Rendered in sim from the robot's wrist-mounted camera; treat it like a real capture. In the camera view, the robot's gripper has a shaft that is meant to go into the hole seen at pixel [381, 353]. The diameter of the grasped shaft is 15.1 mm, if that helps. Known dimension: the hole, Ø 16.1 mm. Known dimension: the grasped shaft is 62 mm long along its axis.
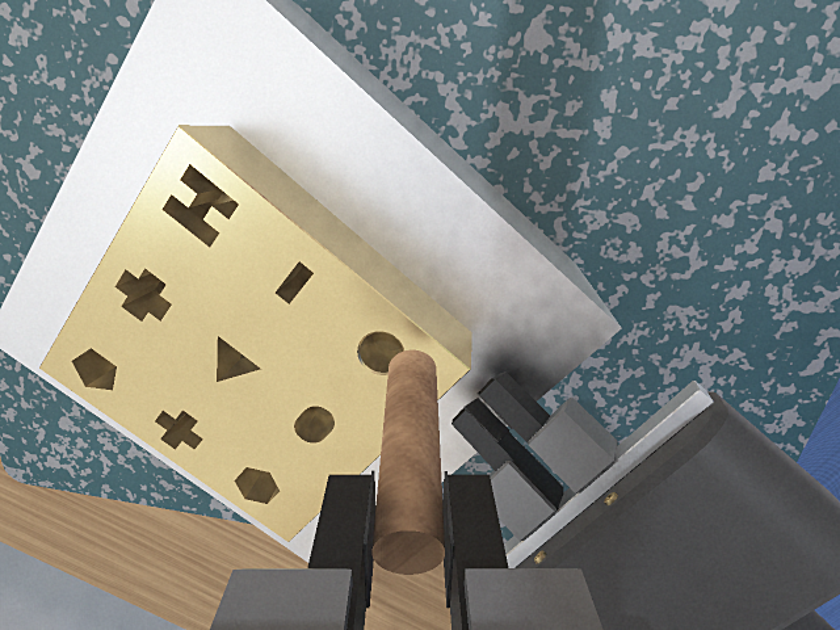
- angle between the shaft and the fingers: 7 degrees
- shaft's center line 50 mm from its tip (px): [409, 503]
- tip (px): [412, 369]
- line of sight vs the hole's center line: 28 degrees
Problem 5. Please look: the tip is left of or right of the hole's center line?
right
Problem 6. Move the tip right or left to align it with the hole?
left
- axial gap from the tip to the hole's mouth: 21.2 mm
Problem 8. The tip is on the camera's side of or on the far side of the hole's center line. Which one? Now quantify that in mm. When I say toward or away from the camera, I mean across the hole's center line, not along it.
camera's side, 9.5 mm
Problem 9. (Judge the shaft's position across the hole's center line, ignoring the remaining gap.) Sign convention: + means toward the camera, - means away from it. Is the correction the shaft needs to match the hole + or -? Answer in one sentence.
The correction is -.
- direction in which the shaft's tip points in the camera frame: [-0.01, -0.53, 0.85]
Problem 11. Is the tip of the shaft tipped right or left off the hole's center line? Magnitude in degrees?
left, 9 degrees
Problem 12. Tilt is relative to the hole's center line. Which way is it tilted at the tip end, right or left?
left
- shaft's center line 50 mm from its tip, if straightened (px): [383, 473]
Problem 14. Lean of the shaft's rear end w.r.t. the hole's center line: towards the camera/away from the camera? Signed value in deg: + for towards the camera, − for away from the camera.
-7
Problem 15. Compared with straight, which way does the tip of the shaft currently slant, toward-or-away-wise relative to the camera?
Toward the camera
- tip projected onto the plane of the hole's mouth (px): [420, 342]
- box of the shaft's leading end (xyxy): [388, 349, 436, 388]
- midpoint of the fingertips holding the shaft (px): [409, 501]
